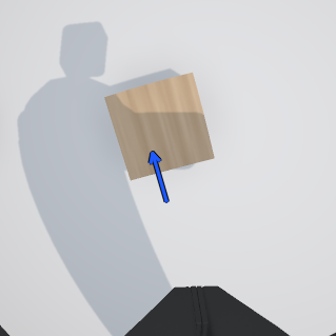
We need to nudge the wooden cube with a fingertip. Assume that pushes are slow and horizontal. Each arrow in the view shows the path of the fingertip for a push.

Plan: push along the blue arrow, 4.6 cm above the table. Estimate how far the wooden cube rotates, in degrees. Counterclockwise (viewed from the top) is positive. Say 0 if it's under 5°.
-15
